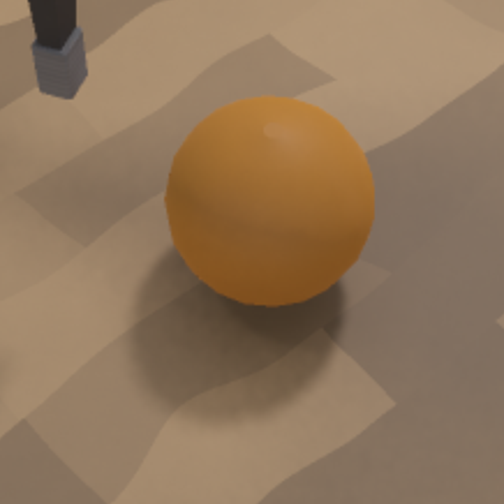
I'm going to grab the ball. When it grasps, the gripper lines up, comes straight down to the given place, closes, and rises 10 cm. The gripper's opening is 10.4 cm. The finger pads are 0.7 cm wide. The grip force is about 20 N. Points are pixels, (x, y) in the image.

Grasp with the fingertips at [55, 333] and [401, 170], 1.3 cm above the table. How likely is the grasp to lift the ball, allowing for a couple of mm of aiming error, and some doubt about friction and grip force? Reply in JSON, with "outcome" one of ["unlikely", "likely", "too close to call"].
{"outcome": "likely"}
